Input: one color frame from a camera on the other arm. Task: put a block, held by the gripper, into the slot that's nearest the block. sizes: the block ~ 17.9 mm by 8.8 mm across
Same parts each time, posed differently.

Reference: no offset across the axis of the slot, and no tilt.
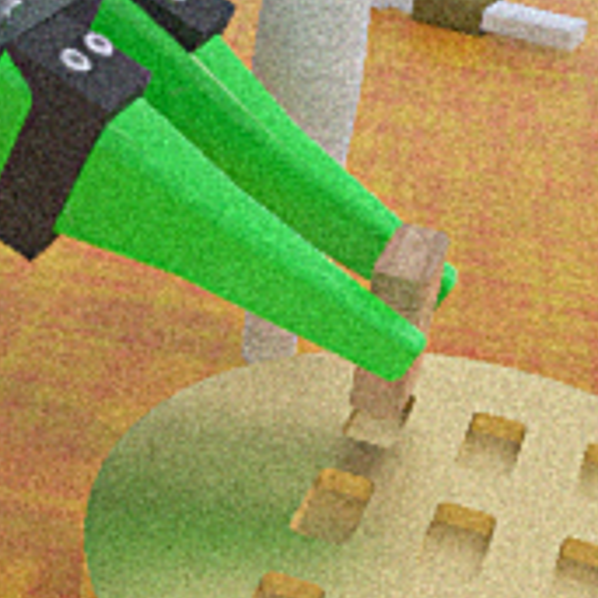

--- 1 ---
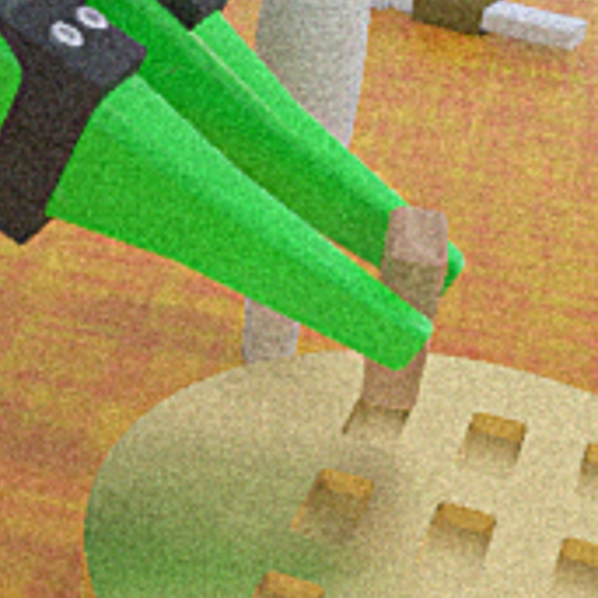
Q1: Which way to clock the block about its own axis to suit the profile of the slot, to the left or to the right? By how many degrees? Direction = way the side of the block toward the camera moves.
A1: 12.8° left
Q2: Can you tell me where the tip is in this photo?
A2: (389, 380)
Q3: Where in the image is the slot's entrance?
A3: (379, 414)

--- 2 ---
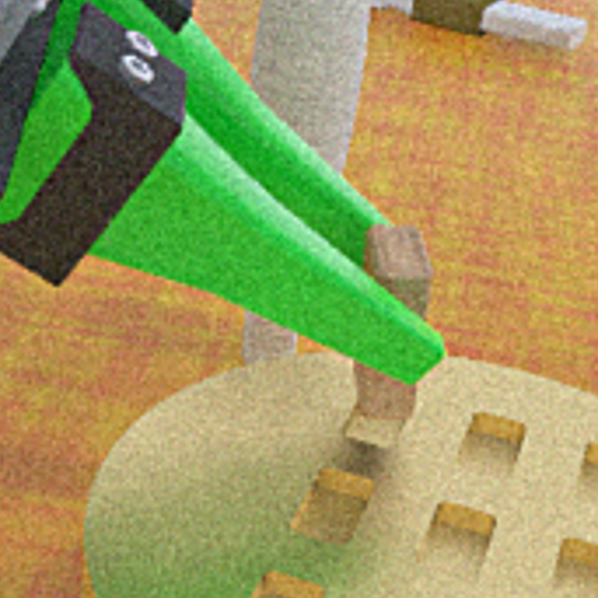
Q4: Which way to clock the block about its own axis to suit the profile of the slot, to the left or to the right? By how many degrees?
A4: 19.9° left
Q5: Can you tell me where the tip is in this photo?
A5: (381, 394)
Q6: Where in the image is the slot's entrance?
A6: (379, 414)

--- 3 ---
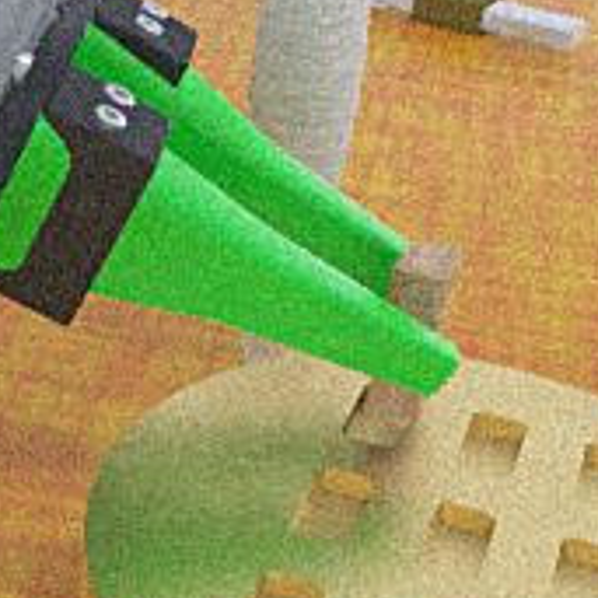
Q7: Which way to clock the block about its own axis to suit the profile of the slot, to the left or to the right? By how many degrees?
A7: 1.1° left
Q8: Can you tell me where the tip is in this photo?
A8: (396, 406)
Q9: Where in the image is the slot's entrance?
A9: (379, 414)
